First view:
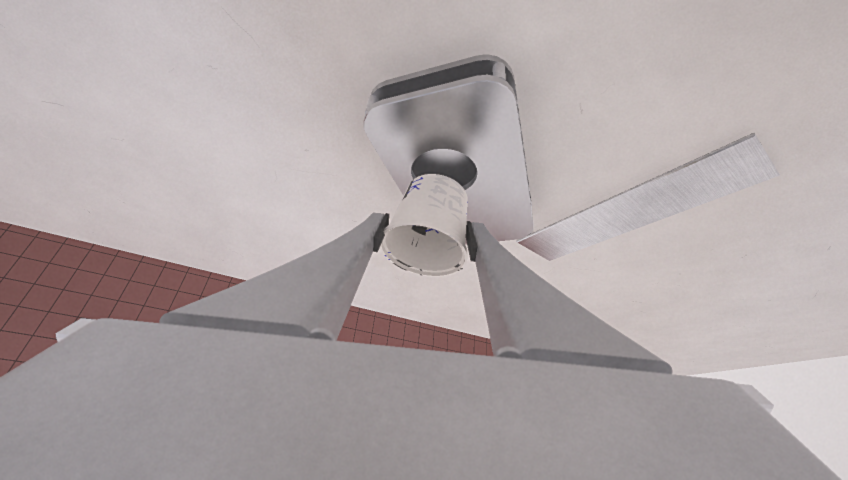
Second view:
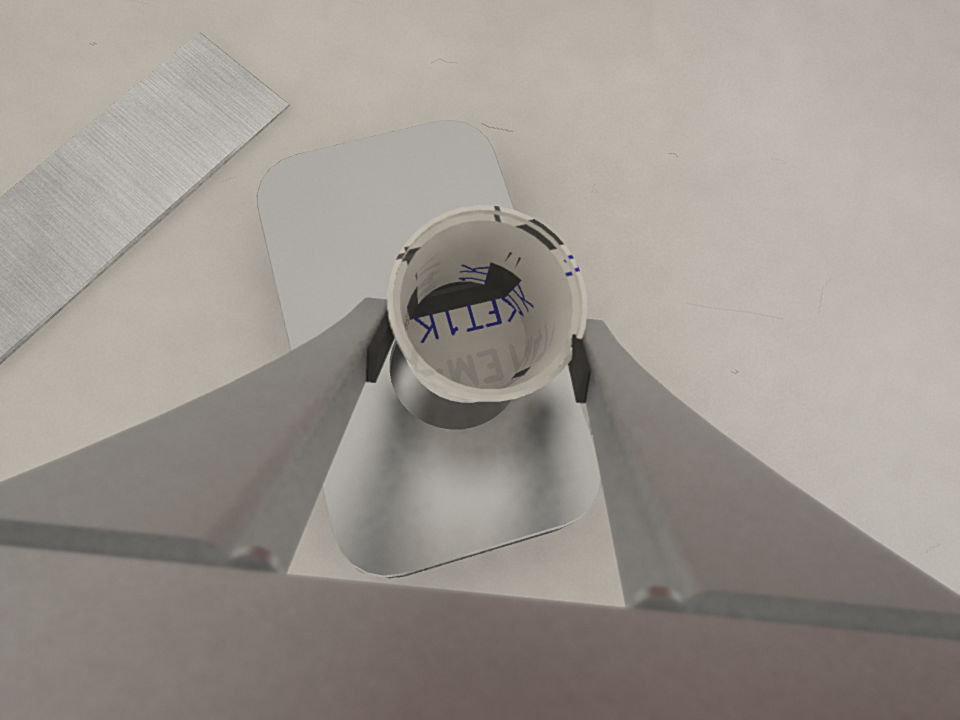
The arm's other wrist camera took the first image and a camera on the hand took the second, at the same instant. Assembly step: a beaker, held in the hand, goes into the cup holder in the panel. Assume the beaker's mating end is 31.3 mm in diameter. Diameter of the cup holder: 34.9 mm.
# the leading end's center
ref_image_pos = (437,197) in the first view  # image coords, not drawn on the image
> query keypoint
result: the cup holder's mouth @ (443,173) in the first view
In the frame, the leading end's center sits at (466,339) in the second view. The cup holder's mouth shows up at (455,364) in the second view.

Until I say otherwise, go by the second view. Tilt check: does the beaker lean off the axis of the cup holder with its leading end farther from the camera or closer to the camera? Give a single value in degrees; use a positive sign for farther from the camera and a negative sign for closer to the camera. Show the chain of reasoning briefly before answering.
Leading end at (466,339)
30 mm back along its center line: (485,306)
If it were straight, that would be at (468,293)
The difference has a component of 12.3 px closer to the camera
At about 4.5 px/mm, that's 12.3 / 4.5 = 2.7 mm
Its tail end leans asin(2.7 / 30) = 5° that way, so its leading end points farther from the camera
Answer: 5
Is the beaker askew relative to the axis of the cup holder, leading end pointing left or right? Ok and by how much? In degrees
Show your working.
Leading end at (466,339)
30 mm back along its center line: (485,306)
If it were straight, that would be at (468,293)
The difference has a component of 17.5 px right
At about 4.82 px/mm, that's 17.5 / 4.82 = 3.6 mm
Its tail end leans asin(3.6 / 30) = 7° that way, so its leading end points left
Answer: 7° left
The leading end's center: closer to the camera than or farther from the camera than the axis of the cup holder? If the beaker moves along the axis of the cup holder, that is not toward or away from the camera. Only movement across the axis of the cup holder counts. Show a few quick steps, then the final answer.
The second view: leading end at (466,339), cup holder at (455,364)
The first view: leading end at (437,197), cup holder at (443,173)
Let g be the gap along the axis, d the offset away from the second view's camera, and s the offset to the right in the second view
s ≈ 2.6 mm
In the second view it looks 6.1 mm out along the axis: 0.29 g + 0.96 d - 0.02 s = 6.1
In the first view it looks 12.0 mm out along the axis: 0.74 g + 0.67 d + 0.03 s = 12.0
Solving: g = 14.2 mm, d = 2.1 mm
Answer: Farther
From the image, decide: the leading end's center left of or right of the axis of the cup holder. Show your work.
Leading end at (466,339), cup holder at (455,364)
Gap along the axis ≈ 14.2 mm
Pushed straight in, it lands at (465,356)
Its miss has a component of 10.0 px right
Scale that way ≈ 3.8 px/mm
Offset = 10.0 / 3.8 = 2.6 mm
Answer: Right
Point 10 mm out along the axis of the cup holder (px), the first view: (442,188)
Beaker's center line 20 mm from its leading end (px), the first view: (429,227)
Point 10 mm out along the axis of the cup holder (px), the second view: (455,352)
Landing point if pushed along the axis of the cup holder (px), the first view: (438,176)
